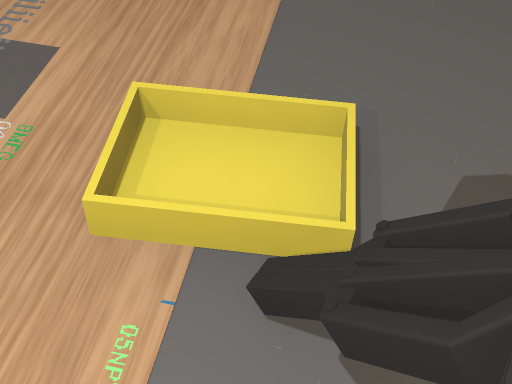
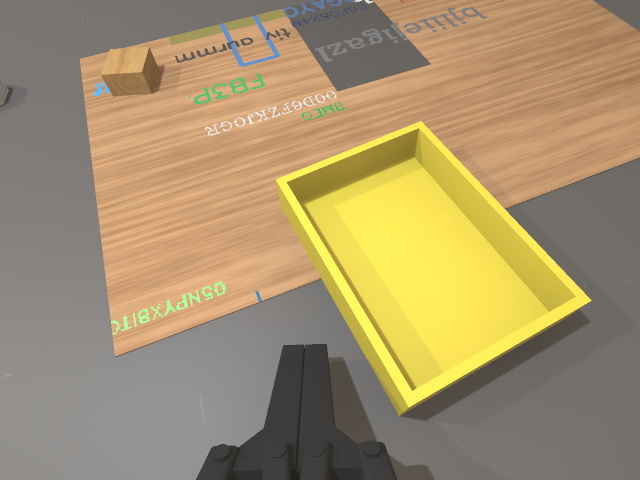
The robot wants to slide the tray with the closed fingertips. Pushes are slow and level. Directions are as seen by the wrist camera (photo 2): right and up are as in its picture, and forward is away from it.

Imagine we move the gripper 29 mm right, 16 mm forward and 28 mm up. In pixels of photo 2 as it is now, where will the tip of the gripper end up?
[373, 285]

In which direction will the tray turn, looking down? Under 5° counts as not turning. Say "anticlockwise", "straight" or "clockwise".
straight
